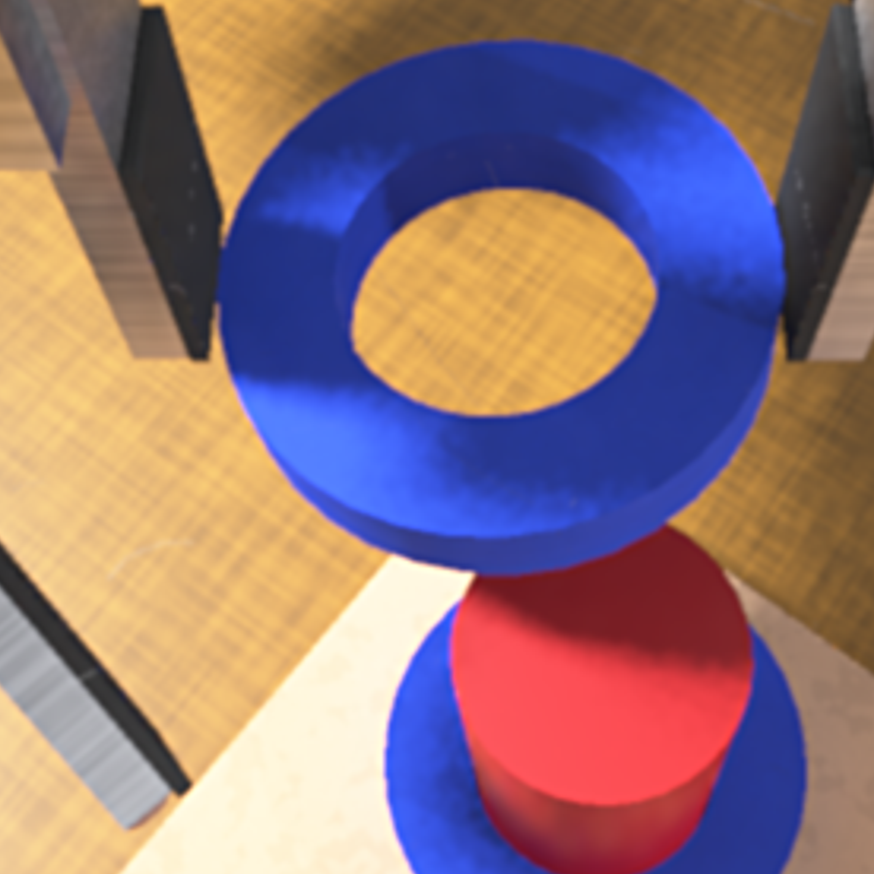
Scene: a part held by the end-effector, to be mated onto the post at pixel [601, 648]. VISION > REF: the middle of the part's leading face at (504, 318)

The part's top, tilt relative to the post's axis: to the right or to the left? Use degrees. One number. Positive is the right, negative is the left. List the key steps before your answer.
Leading end at (504, 318)
10 mm back along its center line: (494, 260)
If it were straight, that would be at (500, 260)
The difference has a component of 5.8 px to the left
At about 12.45 px/mm, that's 5.8 / 12.45 = 0.5 mm
Its top leans asin(0.5 / 10) = 3° that way, so its leading end points to the right
Answer: -3
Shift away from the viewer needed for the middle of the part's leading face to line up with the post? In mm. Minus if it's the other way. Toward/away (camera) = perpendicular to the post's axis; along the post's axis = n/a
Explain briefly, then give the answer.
Leading end at (504, 318), post at (601, 648)
Gap along the axis ≈ 13.3 mm
Pushed straight on, it lands at (509, 385)
Its miss has a component of 263.6 px away from the viewer
Scale that way ≈ 10.54 px/mm
Offset = 263.6 / 10.54 = 25.0 mm
Answer: -25.0
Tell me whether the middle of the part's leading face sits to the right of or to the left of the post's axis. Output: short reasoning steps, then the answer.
Leading end at (504, 318), post at (601, 648)
Gap along the axis ≈ 13.3 mm
Pushed straight on, it lands at (509, 385)
Its miss has a component of 86.0 px to the left
Scale that way ≈ 11.18 px/mm
Offset = 86.0 / 11.18 = 7.7 mm
Answer: left
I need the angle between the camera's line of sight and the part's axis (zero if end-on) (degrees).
28°
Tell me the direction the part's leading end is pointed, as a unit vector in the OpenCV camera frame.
[0.09, 0.48, 0.87]
